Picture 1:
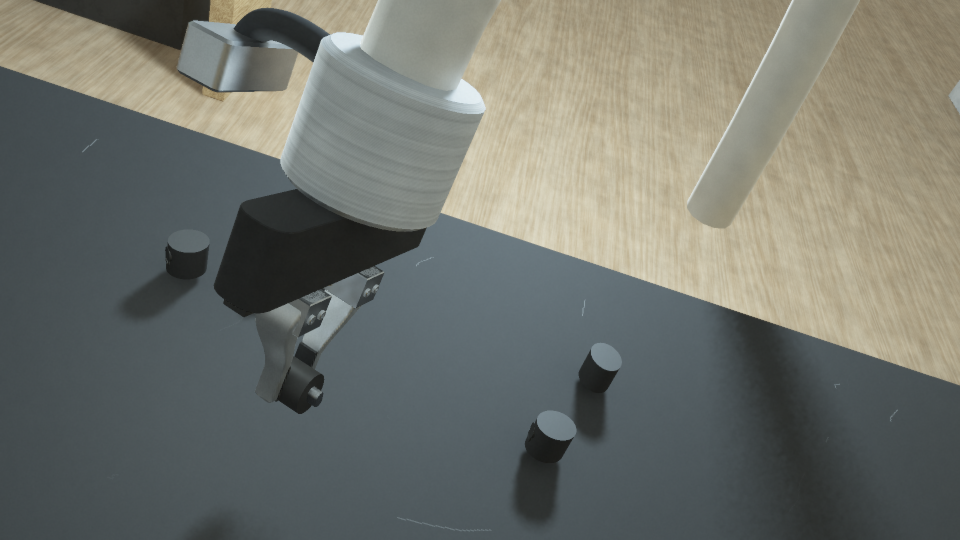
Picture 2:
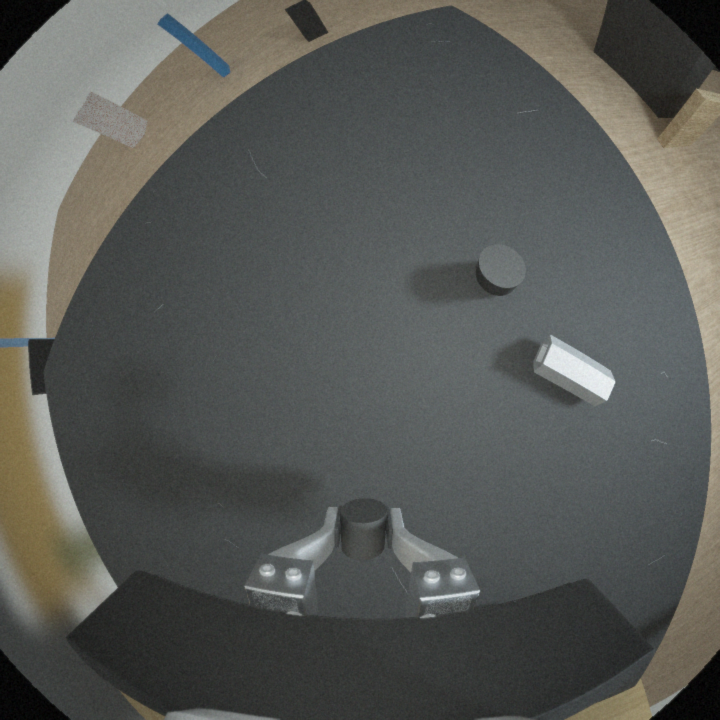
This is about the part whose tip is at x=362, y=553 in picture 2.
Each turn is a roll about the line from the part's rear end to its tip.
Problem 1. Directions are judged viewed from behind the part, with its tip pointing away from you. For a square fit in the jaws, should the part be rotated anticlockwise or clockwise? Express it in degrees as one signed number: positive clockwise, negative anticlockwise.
-17
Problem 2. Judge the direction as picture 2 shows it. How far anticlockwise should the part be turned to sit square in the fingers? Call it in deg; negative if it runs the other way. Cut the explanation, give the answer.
17
